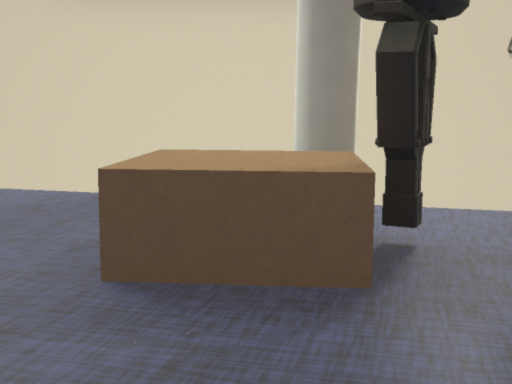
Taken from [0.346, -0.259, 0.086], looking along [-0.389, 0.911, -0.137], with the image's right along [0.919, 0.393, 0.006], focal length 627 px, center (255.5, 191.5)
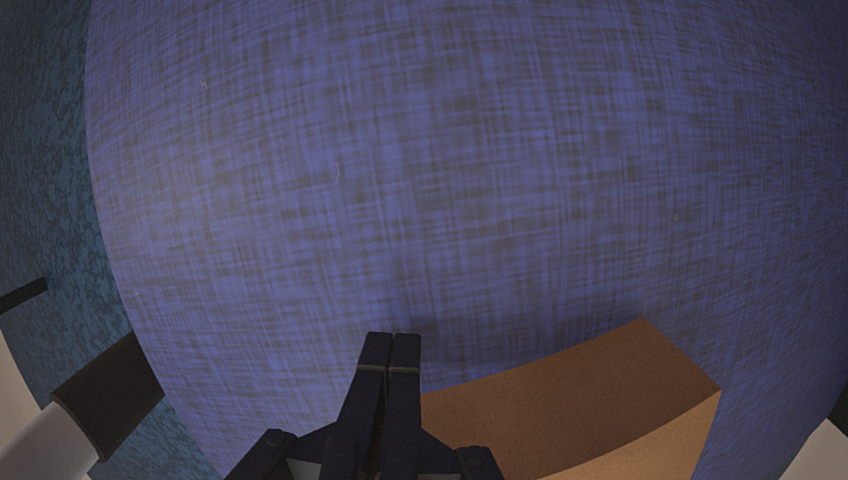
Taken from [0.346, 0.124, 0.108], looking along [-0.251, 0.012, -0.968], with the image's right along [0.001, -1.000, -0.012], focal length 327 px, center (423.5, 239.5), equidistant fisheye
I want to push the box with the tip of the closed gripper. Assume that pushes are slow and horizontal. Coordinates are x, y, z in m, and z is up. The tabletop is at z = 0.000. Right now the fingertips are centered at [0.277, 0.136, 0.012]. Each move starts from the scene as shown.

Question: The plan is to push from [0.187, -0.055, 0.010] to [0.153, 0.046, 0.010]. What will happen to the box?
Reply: It slides, and turns clockwise by about 35° (seen from above).

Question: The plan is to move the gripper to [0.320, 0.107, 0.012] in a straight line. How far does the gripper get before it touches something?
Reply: All the way

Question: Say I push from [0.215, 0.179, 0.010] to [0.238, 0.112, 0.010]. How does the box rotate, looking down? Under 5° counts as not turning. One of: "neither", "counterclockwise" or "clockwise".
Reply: clockwise
